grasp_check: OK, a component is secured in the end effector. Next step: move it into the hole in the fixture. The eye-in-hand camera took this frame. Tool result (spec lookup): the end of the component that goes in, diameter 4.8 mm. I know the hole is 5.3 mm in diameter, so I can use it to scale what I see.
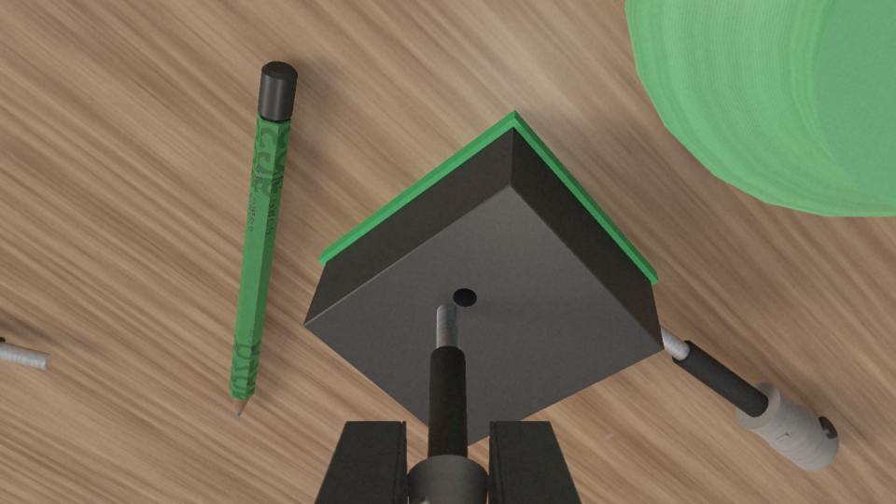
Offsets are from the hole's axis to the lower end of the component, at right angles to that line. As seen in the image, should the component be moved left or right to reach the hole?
Right

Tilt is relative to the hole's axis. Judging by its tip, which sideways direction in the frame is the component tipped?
Left

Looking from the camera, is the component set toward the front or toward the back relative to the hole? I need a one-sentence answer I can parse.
It is set toward the back.
